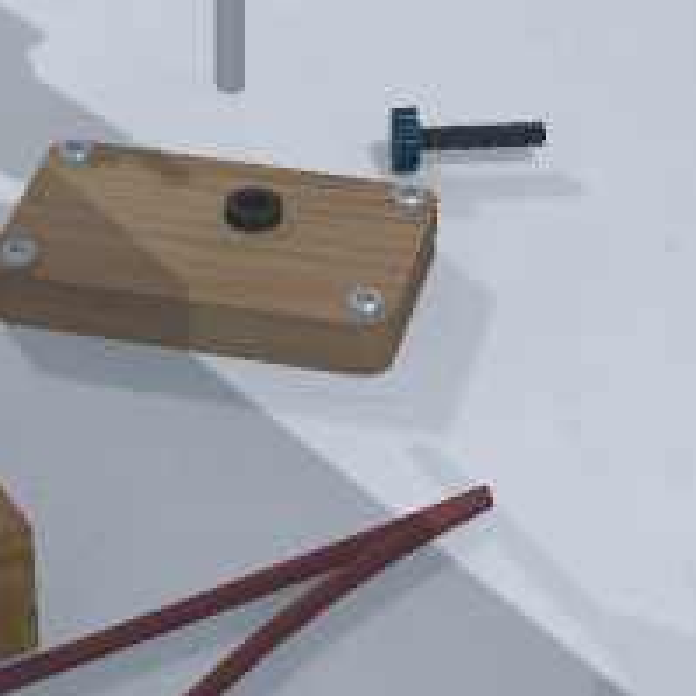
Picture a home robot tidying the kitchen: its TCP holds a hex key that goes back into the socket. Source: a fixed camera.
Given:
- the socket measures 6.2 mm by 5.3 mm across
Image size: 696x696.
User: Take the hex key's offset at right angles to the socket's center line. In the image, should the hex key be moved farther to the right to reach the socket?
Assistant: Yes
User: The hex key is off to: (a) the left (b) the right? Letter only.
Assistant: a
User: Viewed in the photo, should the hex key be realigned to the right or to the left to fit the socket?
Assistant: Right
